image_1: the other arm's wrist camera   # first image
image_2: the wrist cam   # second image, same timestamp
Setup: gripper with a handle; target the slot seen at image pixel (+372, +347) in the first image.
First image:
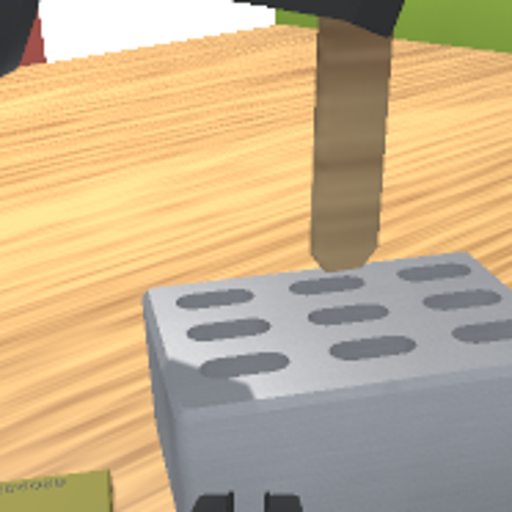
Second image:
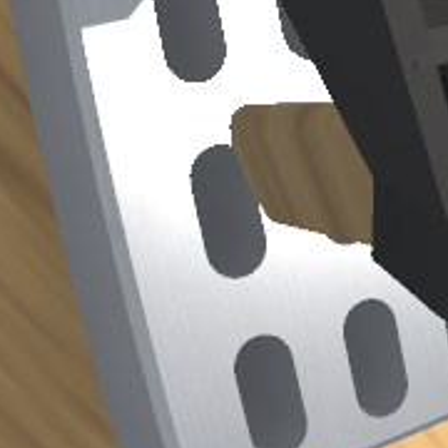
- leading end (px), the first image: (342, 267)
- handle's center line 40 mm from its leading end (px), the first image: (354, 62)
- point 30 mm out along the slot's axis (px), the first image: (374, 215)
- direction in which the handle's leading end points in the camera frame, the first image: [-0.02, 0.88, 0.47]
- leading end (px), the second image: (252, 162)
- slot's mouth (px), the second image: (228, 211)
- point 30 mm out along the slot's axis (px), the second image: (324, 221)
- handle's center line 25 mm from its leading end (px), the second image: (354, 174)
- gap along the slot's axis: 21 mm
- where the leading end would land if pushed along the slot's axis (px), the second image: (195, 164)
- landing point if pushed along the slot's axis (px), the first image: (343, 359)
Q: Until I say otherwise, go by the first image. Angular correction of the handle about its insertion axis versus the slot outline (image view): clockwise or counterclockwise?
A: clockwise
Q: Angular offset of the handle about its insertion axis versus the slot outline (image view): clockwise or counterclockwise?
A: counterclockwise
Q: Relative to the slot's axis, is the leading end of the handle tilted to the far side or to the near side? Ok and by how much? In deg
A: near side, 1°
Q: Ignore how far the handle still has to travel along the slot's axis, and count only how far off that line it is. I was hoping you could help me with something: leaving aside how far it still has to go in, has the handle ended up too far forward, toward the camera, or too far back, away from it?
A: forward
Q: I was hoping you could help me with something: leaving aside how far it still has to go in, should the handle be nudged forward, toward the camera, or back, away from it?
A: back
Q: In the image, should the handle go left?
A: No
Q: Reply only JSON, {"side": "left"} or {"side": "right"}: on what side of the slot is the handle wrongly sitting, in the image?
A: {"side": "left"}
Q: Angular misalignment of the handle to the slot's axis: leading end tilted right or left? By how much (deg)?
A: left, 3°
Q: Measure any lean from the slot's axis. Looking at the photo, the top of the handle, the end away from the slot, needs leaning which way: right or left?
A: left
